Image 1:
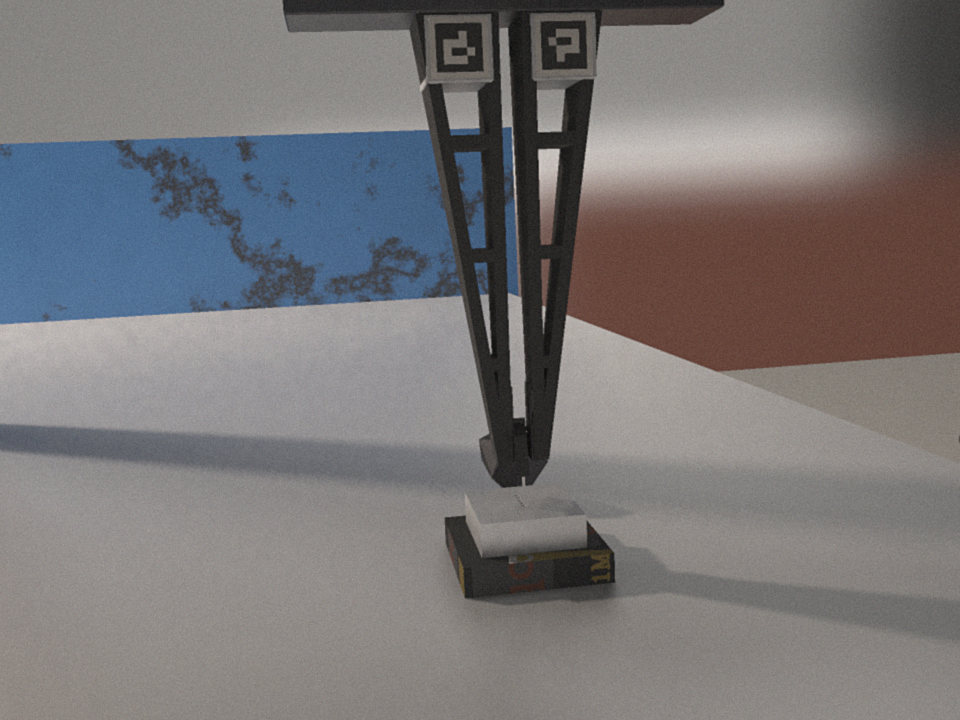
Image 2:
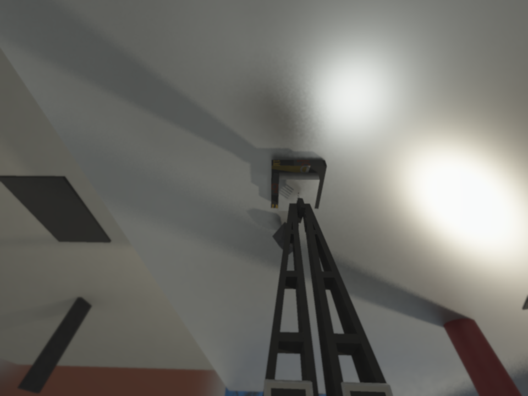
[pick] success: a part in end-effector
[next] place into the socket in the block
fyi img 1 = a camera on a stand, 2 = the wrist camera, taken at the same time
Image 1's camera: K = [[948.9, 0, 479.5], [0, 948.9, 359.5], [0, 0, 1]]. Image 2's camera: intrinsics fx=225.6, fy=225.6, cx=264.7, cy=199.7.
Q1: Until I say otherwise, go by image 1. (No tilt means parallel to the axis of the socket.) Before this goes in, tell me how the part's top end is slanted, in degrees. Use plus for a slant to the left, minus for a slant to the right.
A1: +2°
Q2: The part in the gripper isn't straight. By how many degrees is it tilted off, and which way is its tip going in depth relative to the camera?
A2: 9°, tip away from the camera
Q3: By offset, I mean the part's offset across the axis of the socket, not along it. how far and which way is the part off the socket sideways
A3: 1 mm right
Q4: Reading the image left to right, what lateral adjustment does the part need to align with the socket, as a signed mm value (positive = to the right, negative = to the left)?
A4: -1 mm
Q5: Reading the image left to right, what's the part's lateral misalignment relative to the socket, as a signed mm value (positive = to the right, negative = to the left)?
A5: +1 mm
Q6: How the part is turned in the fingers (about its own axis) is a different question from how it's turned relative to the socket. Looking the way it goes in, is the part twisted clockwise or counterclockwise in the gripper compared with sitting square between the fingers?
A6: It's twisted clockwise in the gripper.
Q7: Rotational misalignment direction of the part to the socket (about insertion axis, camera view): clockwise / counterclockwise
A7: clockwise
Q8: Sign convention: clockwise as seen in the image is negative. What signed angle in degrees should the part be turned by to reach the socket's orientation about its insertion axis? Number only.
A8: 10
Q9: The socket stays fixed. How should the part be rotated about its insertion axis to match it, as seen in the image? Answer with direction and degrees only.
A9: counterclockwise 10 degrees
